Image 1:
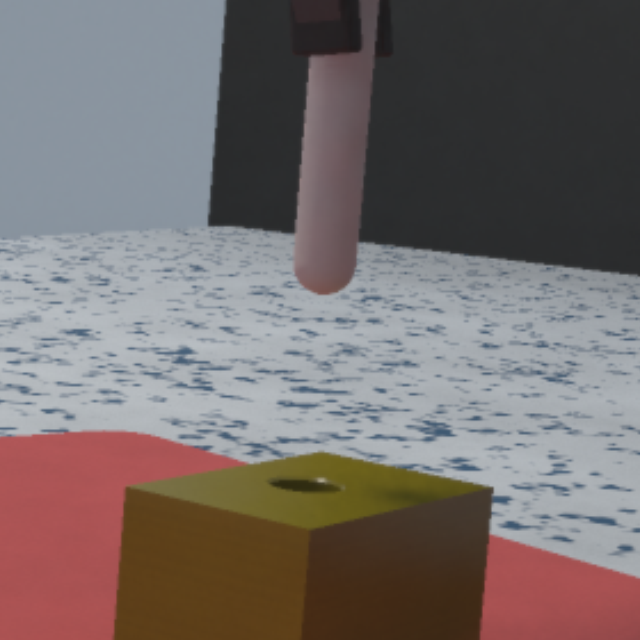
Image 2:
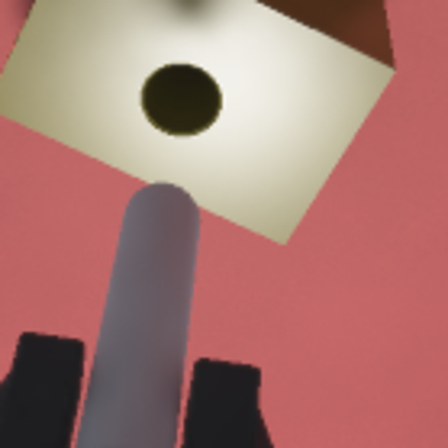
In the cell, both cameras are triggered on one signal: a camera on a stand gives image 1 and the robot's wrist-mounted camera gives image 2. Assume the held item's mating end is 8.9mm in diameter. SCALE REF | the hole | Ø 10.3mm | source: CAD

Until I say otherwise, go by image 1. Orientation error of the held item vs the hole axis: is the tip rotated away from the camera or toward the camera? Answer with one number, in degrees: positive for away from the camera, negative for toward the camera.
0
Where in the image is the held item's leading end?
(322, 294)
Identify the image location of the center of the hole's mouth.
(306, 484)
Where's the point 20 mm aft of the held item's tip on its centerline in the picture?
(334, 152)
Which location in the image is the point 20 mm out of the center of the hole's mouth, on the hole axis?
(317, 344)
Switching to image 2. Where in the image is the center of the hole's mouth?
(181, 100)
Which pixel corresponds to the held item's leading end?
(165, 201)
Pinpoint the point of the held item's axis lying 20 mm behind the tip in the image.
(149, 298)
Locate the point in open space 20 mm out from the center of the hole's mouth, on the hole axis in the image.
(169, 172)
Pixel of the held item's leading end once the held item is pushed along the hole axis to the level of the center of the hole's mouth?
(181, 100)
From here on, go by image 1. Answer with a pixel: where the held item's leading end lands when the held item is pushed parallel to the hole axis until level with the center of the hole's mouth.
(306, 484)
